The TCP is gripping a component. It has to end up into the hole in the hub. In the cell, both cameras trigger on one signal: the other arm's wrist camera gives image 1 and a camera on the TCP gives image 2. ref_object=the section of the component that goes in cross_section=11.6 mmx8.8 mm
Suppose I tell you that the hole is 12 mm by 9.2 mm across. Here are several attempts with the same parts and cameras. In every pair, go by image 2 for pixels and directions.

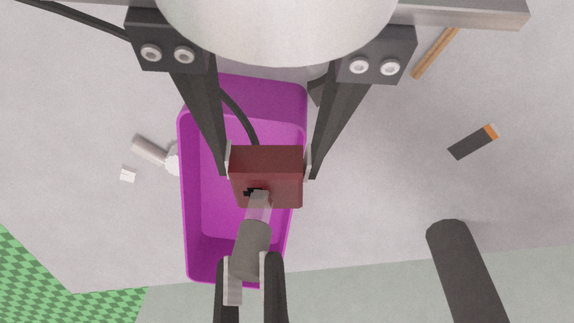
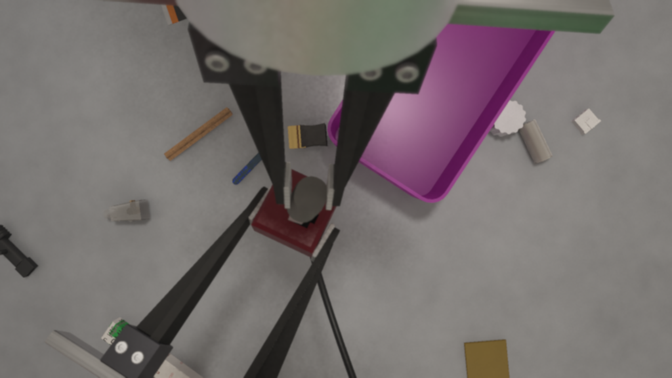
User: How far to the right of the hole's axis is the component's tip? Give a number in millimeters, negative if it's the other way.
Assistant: -3.6
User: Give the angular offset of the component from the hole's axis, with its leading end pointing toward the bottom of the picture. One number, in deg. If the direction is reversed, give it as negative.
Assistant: -4
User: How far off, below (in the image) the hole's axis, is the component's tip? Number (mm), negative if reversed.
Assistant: -1.5
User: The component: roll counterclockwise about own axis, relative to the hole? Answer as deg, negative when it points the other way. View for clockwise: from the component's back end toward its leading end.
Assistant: 8
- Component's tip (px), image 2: (298, 210)
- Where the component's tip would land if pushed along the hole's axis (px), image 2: (298, 211)
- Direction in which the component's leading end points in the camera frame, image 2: [-0.22, 0.22, 0.95]

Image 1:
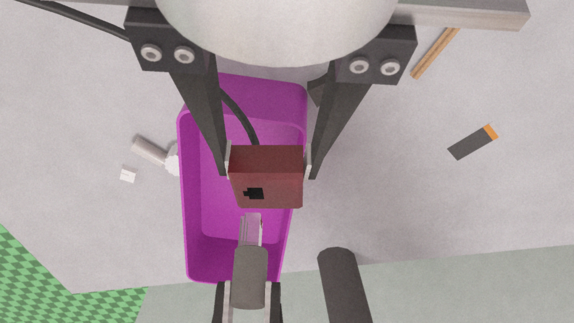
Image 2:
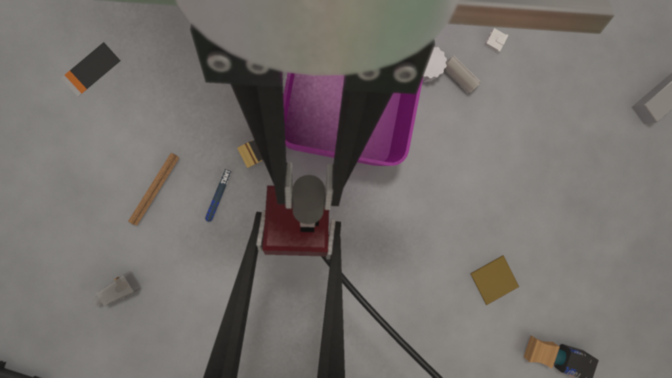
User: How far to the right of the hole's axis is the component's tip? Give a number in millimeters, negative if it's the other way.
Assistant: 0.0
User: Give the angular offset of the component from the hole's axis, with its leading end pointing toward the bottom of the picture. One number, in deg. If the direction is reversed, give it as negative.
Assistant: 0
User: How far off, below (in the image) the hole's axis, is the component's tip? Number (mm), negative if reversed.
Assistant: 0.0
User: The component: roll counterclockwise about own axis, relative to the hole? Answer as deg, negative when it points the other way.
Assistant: 0
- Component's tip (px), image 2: (307, 214)
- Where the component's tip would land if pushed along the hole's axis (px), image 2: (307, 220)
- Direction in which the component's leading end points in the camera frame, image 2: [-0.08, 0.29, 0.95]

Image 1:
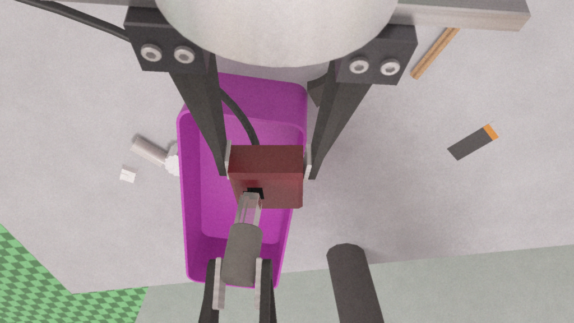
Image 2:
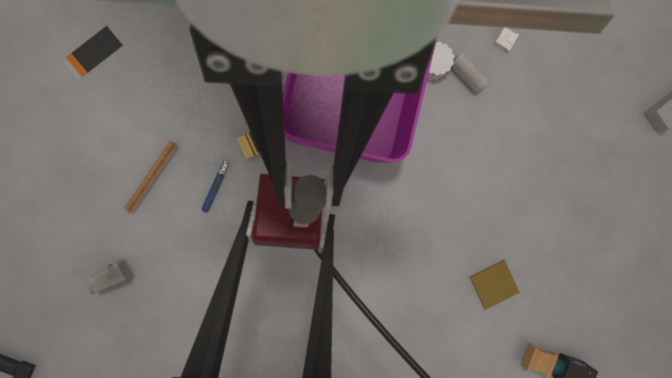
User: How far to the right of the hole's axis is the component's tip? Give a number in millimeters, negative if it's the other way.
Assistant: 0.5
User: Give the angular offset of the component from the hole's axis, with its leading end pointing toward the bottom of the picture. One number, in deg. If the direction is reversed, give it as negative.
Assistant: 0
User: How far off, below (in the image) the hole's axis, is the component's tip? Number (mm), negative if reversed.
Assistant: 2.6
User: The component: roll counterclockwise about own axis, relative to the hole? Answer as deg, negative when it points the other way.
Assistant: 2
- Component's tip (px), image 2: (300, 214)
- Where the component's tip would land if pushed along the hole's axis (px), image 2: (300, 216)
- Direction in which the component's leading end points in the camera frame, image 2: [-0.19, 0.29, 0.94]

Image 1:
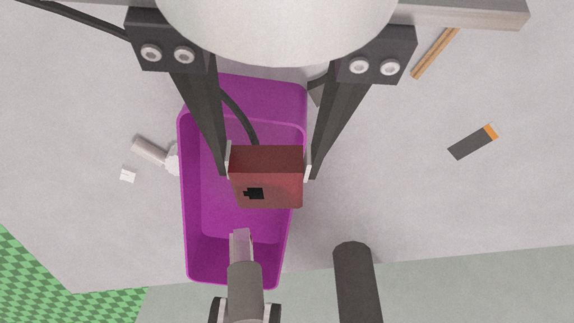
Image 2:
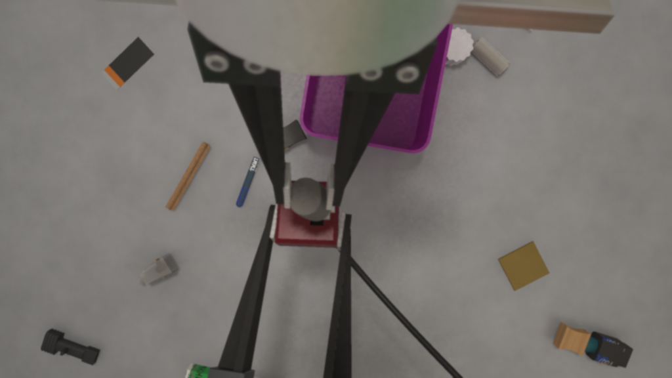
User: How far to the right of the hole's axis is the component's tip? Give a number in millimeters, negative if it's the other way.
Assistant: 4.3
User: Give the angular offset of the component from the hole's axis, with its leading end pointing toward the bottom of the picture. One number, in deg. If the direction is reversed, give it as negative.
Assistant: -4
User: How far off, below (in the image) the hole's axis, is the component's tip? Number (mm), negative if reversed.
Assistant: 0.3
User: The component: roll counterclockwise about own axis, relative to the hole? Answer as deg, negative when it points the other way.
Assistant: 1
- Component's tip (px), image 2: (323, 207)
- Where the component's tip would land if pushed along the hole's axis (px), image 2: (325, 214)
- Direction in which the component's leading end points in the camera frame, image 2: [0.16, 0.16, 0.97]

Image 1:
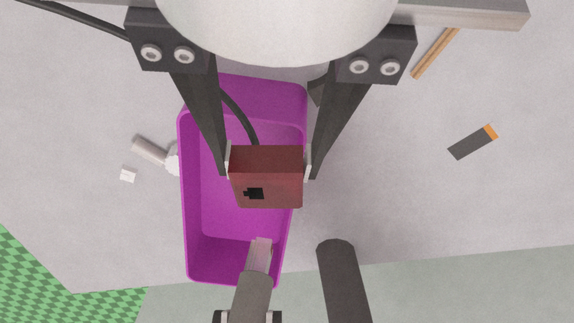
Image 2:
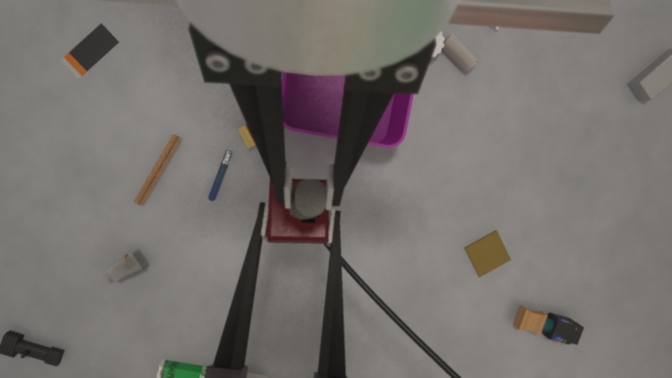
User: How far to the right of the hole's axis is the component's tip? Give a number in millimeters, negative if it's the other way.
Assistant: -5.4
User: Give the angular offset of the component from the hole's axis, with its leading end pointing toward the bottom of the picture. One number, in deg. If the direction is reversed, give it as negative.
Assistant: -6
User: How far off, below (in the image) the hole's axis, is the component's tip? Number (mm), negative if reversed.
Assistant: -0.1
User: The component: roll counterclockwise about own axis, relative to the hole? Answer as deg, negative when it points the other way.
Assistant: -1
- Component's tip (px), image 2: (298, 203)
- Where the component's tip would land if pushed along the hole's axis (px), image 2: (298, 211)
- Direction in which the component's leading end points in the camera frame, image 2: [-0.23, 0.09, 0.97]
